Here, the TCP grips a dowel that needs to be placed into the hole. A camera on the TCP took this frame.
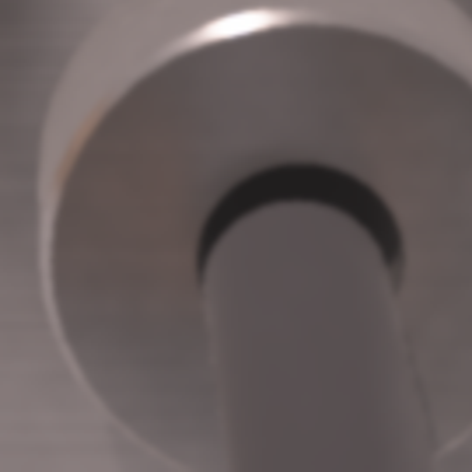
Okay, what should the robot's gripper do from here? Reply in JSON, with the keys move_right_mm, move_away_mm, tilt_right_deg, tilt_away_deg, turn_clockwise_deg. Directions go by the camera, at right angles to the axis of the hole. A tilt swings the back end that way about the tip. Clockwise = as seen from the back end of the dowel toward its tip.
{"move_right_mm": 0.4, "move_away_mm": 0.1, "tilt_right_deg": 0, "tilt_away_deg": -1, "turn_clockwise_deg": 0}
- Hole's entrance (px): [300, 260]
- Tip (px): [295, 288]
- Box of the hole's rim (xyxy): [196, 163, 404, 357]
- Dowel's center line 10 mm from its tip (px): [319, 407]
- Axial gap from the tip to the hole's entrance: 0.003 m
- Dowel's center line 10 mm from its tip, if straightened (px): [317, 404]
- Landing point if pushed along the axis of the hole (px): [290, 259]
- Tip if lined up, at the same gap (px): [305, 289]
